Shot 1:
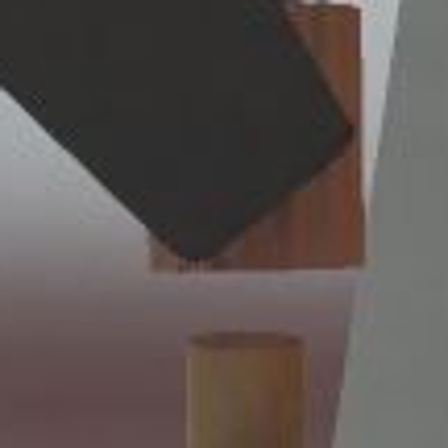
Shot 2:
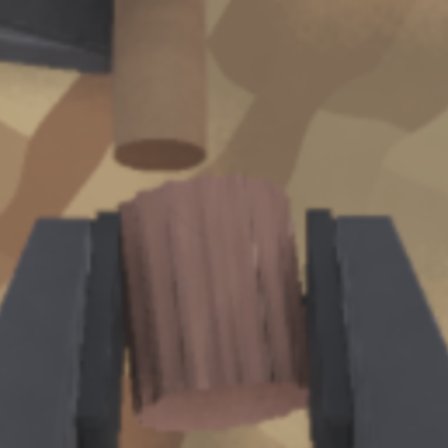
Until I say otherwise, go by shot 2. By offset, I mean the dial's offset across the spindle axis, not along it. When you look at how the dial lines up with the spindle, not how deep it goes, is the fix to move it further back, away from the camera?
No
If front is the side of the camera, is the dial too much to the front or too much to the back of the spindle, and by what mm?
Too much to the back, 0.7 mm.
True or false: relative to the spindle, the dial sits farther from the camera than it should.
True
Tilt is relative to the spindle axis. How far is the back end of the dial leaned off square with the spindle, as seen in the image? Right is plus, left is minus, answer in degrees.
7°
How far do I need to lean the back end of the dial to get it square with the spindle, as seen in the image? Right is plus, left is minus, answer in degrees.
-7°
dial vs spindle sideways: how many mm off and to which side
3.5 mm, right
